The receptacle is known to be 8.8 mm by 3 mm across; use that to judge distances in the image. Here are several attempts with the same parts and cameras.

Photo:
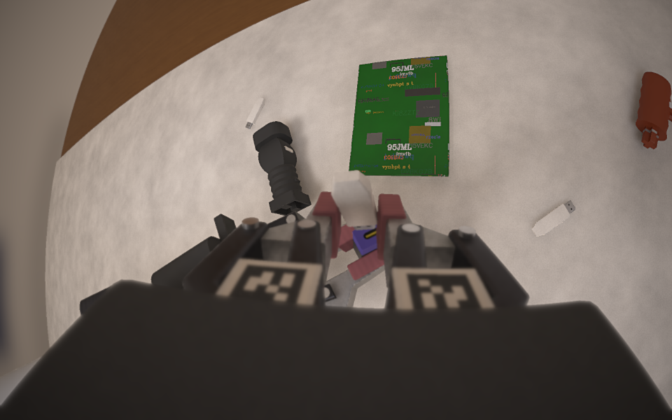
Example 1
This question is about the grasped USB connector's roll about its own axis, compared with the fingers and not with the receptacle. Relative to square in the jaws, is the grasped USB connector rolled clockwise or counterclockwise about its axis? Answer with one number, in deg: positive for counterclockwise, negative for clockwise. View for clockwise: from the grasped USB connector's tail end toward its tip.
3.4
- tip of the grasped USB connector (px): [364, 226]
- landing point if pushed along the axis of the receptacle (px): [364, 234]
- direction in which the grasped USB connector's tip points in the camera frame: [0.21, 0.41, 0.89]

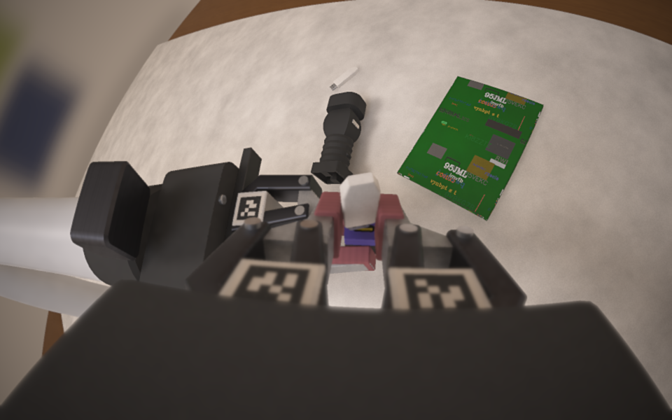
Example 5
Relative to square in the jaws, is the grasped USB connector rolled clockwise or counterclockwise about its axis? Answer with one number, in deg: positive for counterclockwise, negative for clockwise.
13.2
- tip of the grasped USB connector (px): [358, 225]
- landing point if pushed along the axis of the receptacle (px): [358, 227]
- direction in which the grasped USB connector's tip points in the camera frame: [0.06, 0.38, 0.92]

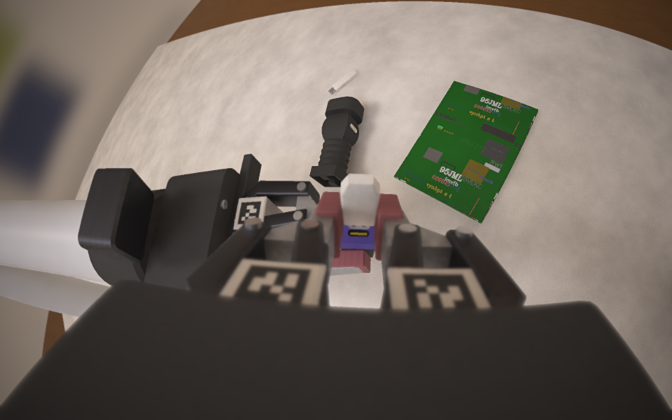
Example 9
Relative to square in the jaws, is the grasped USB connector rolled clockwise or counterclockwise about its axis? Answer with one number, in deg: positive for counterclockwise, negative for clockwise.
0.0
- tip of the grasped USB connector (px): [358, 225]
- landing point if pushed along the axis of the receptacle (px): [358, 233]
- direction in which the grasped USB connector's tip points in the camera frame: [0.06, 0.38, 0.92]
